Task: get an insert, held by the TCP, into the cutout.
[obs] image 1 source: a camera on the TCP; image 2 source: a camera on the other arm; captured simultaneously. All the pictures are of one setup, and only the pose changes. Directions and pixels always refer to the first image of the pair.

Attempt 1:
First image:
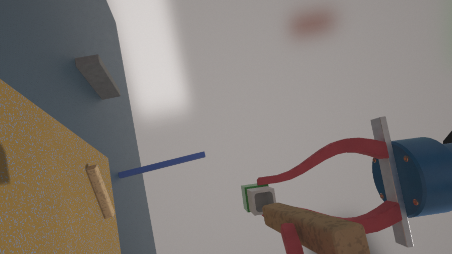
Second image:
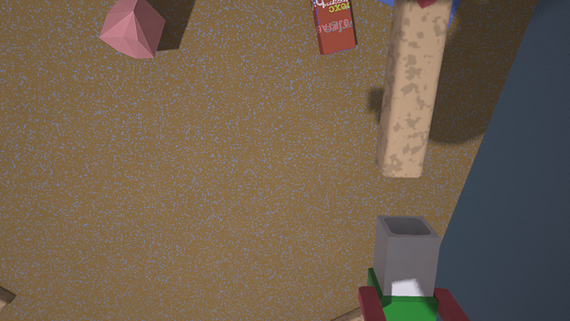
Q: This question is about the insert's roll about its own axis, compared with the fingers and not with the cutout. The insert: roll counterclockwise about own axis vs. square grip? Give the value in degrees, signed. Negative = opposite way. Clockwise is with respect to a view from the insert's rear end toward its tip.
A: 12

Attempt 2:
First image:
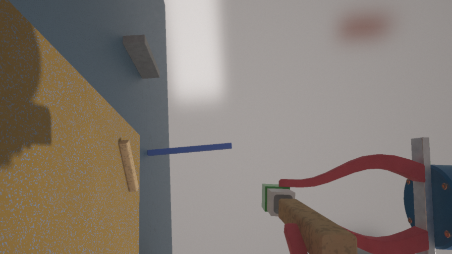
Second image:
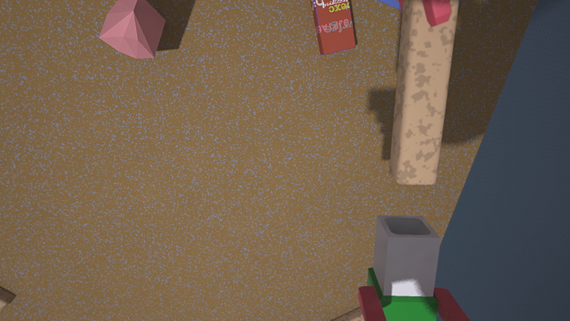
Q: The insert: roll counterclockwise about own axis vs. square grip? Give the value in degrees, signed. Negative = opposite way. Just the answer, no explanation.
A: 0

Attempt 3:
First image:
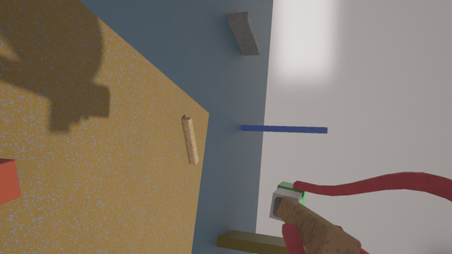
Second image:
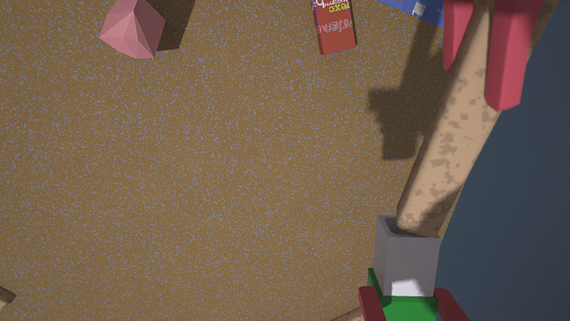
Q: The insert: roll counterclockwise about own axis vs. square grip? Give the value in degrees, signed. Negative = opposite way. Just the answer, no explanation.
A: -22

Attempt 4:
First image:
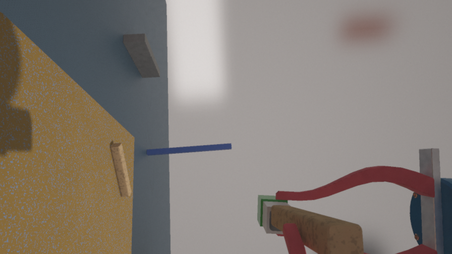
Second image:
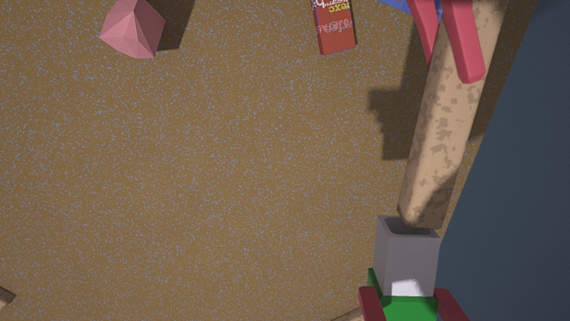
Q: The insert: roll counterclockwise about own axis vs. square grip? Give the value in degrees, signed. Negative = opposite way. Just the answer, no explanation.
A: 0

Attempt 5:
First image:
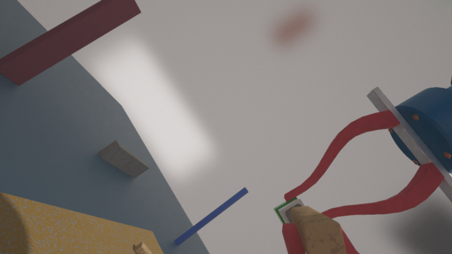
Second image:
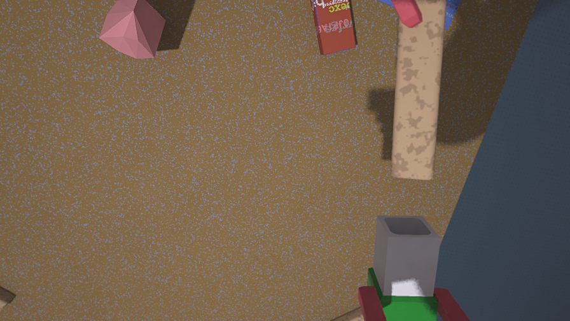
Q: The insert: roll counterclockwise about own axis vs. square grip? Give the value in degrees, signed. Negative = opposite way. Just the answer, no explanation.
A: 9
